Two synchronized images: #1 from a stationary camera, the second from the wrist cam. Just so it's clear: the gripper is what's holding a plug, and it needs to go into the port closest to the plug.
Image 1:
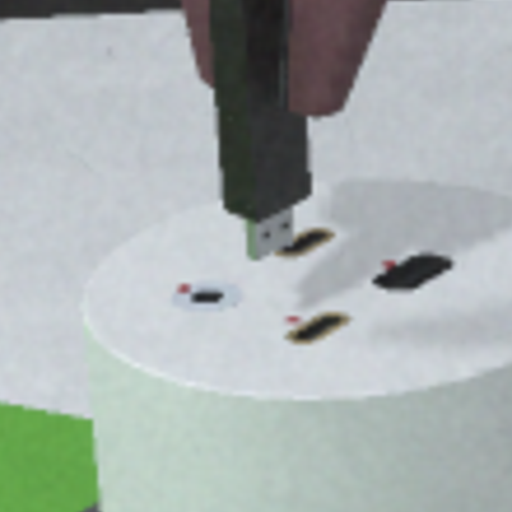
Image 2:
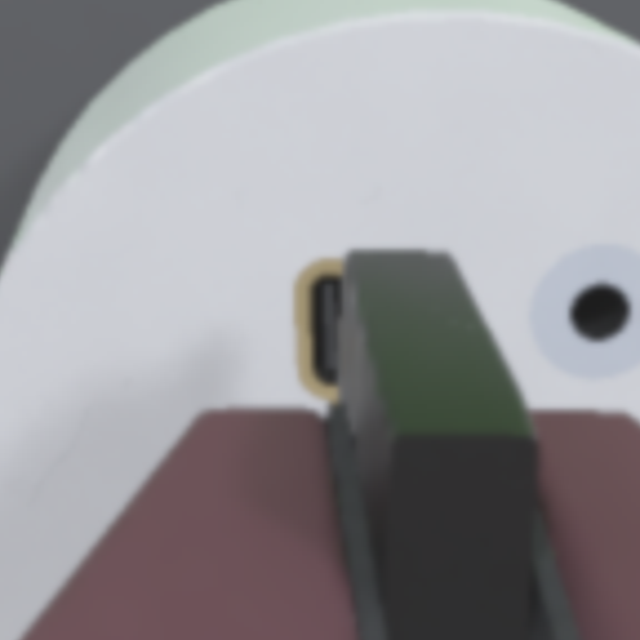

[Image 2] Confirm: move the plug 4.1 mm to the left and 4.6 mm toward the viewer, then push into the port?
Not yet. That move goes the wrong way. Roll the plug 4.6° anticlockwise, as seen from its rear end. Shift the plug 4.1 mm to the left and 4.6 mm away from the viewer. Then slide it straight in.
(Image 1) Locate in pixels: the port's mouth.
[318, 328]
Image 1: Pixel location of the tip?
[270, 249]
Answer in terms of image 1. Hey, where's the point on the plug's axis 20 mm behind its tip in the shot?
[261, 117]
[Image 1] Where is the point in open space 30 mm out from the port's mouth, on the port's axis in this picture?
[304, 129]
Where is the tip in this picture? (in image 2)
[385, 307]
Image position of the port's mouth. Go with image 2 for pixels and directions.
[331, 330]
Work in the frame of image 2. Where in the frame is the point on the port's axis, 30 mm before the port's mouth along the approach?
[369, 478]
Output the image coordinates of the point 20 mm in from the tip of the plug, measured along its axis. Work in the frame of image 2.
[413, 400]
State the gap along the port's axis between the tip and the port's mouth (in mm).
13.4 mm
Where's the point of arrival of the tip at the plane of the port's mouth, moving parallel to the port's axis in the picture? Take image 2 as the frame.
[366, 257]
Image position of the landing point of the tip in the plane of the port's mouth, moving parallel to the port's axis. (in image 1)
[277, 338]
